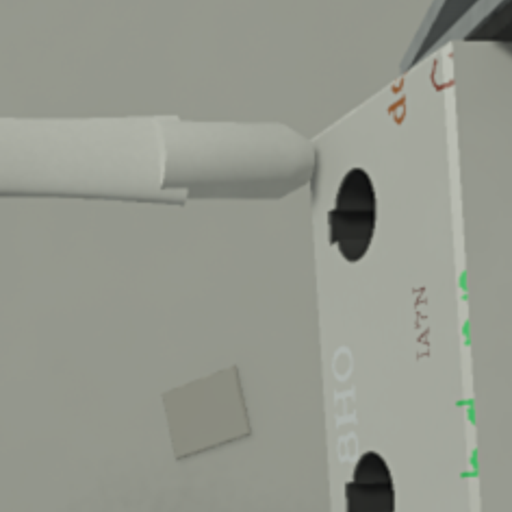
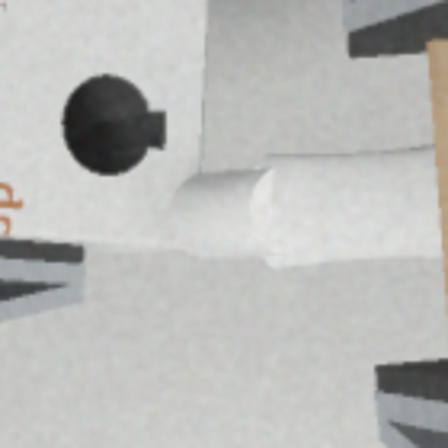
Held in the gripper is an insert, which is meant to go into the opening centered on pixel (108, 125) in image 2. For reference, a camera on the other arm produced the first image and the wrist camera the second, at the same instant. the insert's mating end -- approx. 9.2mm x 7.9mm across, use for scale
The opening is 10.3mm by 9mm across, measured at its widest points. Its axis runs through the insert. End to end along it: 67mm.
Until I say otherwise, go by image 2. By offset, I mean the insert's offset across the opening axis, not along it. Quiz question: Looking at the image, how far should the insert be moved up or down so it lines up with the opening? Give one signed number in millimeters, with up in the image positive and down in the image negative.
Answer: +9 mm
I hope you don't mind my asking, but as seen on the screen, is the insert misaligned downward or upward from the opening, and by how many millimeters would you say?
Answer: Downward, 9 mm
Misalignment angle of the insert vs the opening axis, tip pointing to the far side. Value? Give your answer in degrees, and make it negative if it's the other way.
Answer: 1
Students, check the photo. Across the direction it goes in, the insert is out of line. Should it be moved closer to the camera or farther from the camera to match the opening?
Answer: Closer
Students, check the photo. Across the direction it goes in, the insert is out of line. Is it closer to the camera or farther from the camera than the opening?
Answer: Farther
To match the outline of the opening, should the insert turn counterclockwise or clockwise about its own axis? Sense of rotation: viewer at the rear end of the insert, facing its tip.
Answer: Clockwise
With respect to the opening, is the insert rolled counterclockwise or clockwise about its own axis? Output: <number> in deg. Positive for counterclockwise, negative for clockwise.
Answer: 8
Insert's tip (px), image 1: [304, 162]
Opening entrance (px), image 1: [354, 215]
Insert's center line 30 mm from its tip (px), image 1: [39, 157]
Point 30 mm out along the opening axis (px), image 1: [75, 217]
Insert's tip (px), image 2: [191, 216]
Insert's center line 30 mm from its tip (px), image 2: [375, 205]
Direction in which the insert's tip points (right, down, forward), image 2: [-0.30, 0.01, 0.95]
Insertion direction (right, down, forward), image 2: [-0.31, 0.02, 0.95]
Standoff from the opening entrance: 1 mm
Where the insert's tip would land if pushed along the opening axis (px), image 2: [186, 216]
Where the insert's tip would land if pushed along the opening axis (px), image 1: [313, 162]
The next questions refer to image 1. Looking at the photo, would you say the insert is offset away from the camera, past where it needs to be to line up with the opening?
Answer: Yes
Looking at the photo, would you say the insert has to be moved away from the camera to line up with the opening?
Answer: No
